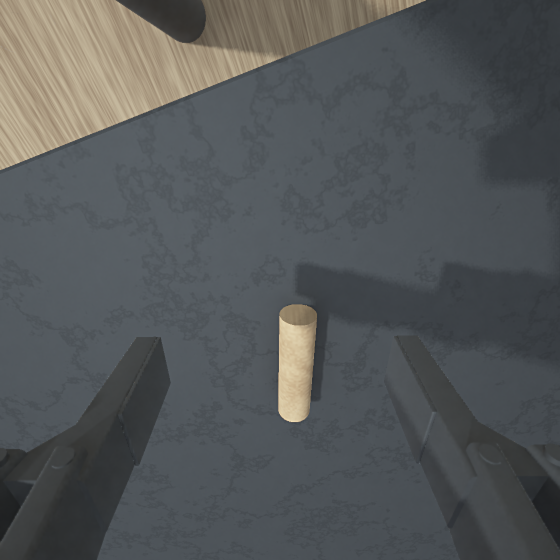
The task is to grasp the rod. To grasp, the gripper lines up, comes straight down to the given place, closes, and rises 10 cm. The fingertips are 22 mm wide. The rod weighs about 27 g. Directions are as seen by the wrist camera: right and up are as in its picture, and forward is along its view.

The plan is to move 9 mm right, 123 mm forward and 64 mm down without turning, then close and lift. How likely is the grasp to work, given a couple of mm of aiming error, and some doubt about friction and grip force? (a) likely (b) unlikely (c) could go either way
c

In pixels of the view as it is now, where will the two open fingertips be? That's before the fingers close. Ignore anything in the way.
(236, 404) and (345, 403)

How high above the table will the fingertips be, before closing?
21 mm
